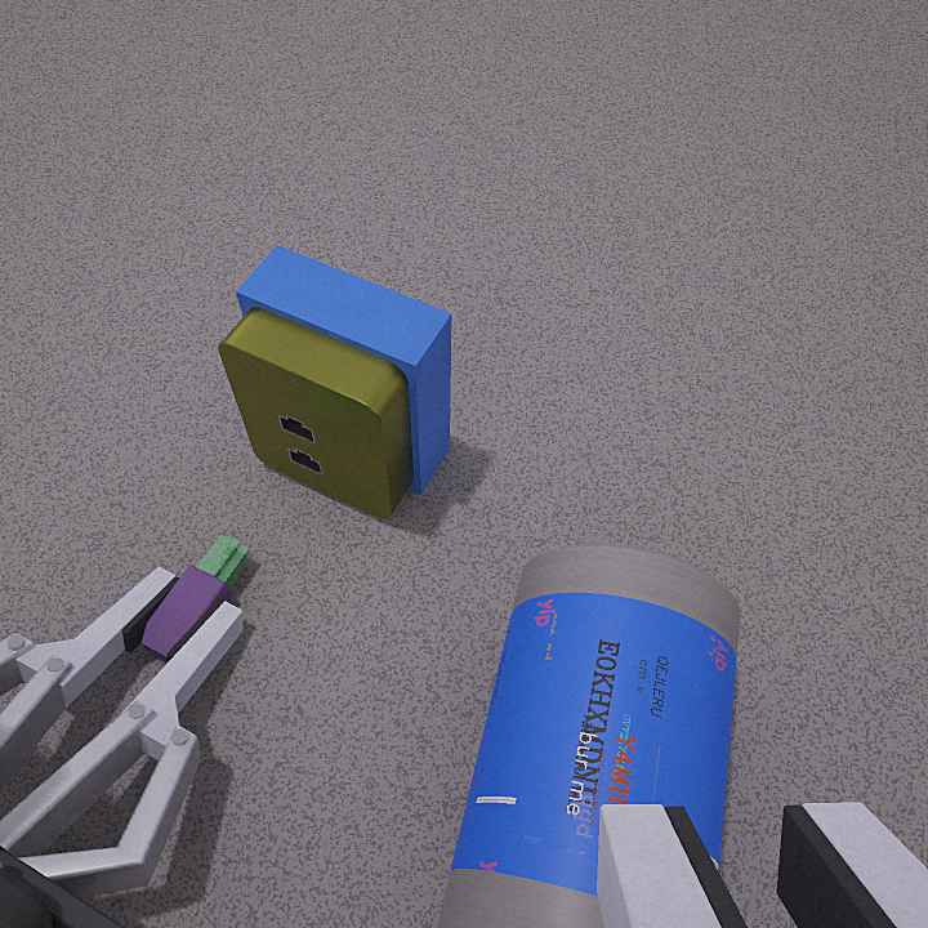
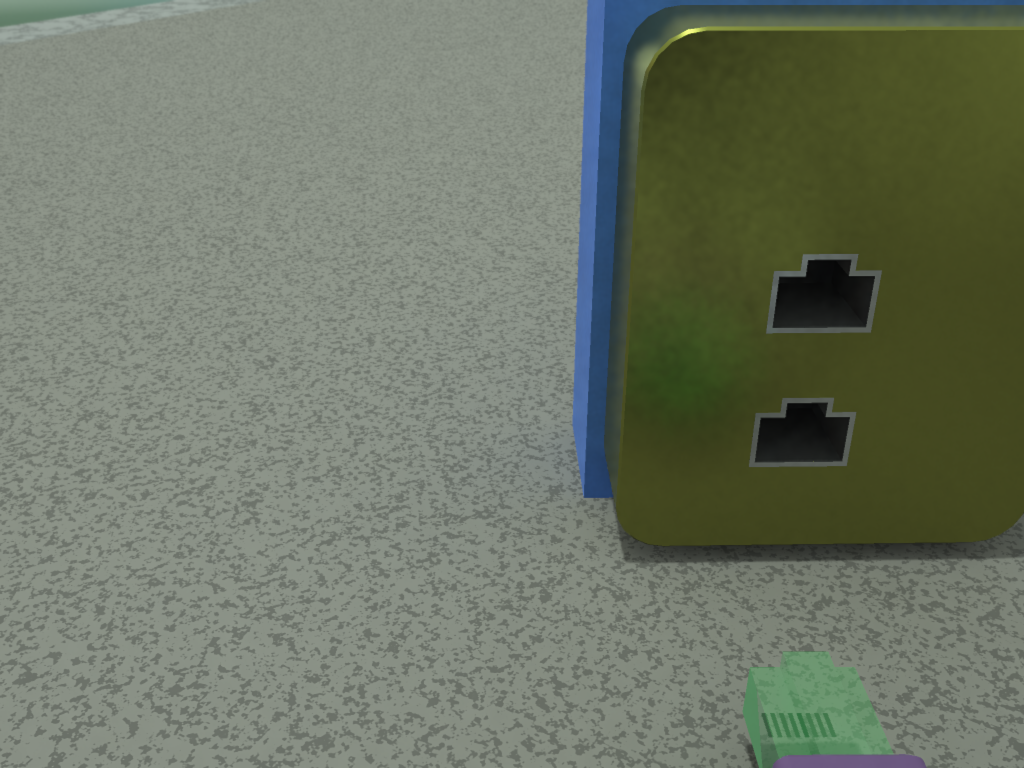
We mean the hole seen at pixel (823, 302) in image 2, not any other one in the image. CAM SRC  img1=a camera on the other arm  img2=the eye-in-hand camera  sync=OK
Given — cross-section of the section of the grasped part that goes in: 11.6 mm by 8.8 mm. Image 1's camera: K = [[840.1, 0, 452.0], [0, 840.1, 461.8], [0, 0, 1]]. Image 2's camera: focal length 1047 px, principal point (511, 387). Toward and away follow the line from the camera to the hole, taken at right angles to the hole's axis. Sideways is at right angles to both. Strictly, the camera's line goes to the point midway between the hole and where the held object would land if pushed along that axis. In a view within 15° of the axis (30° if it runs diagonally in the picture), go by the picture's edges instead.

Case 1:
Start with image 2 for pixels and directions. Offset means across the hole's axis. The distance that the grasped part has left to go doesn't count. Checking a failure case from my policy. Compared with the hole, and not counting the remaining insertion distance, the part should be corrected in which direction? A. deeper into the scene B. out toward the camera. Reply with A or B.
B
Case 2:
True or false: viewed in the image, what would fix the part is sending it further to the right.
True
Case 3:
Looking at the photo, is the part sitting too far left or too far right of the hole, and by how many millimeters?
Too far left, 22.8 mm
